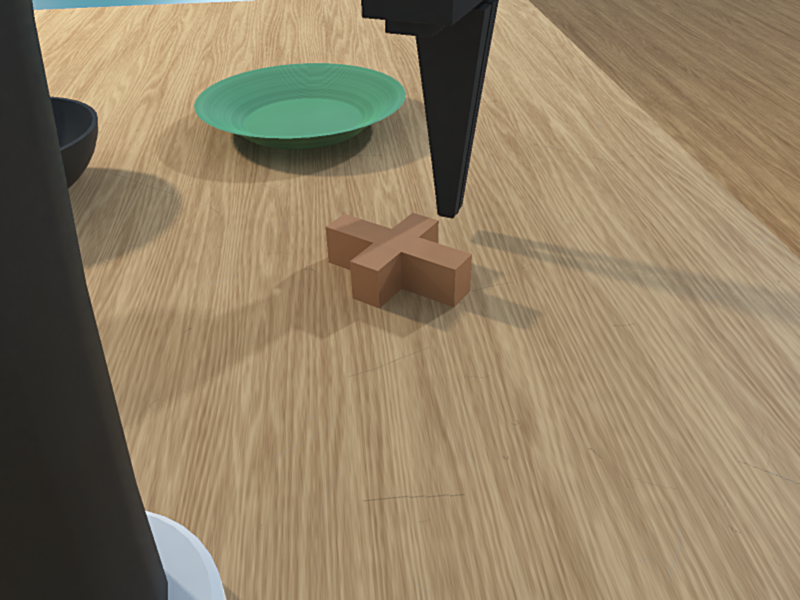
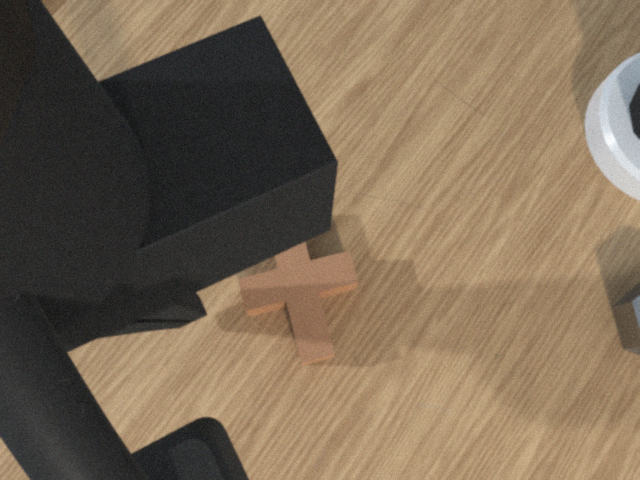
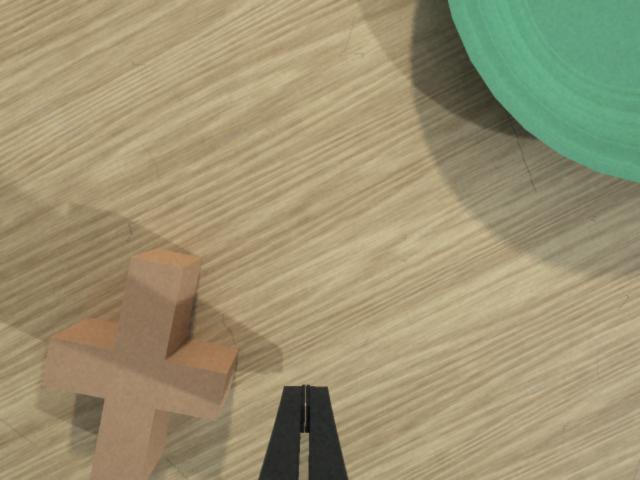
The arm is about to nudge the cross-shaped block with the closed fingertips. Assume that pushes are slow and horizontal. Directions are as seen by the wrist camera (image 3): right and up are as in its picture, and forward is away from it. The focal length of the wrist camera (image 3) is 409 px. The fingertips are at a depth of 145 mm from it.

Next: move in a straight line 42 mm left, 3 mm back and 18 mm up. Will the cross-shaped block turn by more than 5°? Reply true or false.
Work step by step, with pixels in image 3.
The push goes from [305, 397] to [184, 349].
In image 3, it goes mostly left.
The center of mass is at [148, 365].
The push's line passes above the center of mass.
Pushing left, above the center of mass, turns it counterclockwise.
Answer: true
